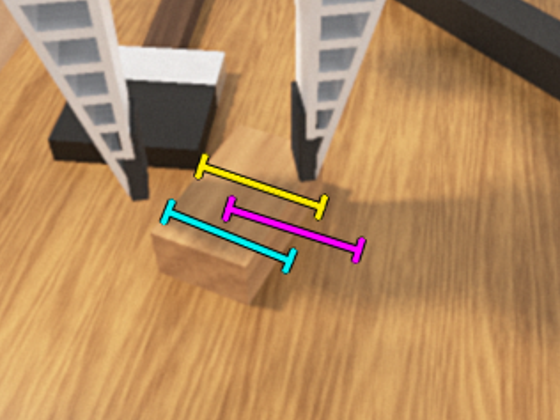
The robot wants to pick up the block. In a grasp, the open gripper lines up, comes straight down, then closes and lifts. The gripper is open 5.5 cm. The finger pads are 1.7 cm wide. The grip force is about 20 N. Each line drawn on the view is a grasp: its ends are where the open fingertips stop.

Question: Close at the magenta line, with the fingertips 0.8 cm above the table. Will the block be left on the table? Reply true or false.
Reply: true
